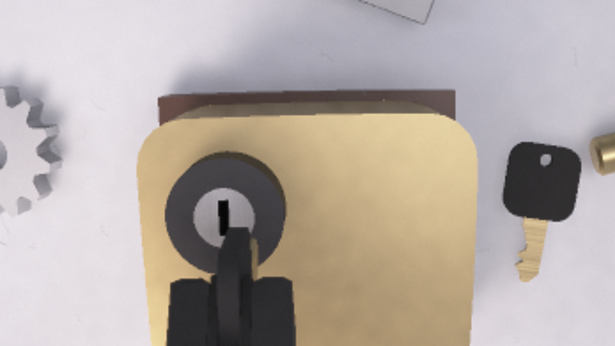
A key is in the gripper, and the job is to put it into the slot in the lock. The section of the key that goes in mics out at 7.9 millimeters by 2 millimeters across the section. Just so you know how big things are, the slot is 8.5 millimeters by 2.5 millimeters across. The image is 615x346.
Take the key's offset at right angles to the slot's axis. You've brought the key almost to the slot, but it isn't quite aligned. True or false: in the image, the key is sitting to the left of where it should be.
False
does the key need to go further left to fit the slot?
yes
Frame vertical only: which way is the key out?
Toward the bottom
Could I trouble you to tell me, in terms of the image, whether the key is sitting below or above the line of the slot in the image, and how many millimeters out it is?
Below, 1.4 mm
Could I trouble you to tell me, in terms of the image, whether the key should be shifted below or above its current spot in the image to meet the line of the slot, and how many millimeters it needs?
Above, 1.4 mm
